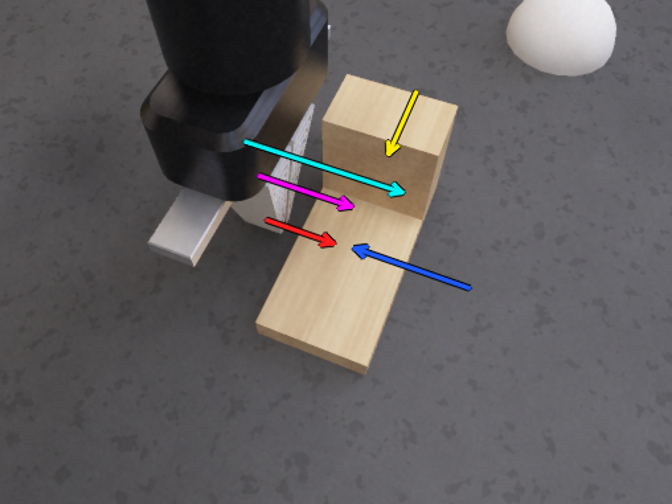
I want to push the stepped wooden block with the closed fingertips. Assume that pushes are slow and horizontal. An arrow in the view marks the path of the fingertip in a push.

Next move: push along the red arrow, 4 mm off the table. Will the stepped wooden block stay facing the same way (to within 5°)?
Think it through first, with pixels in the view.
The push goes from (267, 220) to (332, 243).
In the view, it goes mostly right.
The center of mass is at (370, 197). Projected to the push's height, it's at (368, 217).
The push's line passes below the center of mass.
Pushing right, below the center of mass, turns it counterclockwise.
Answer: No.
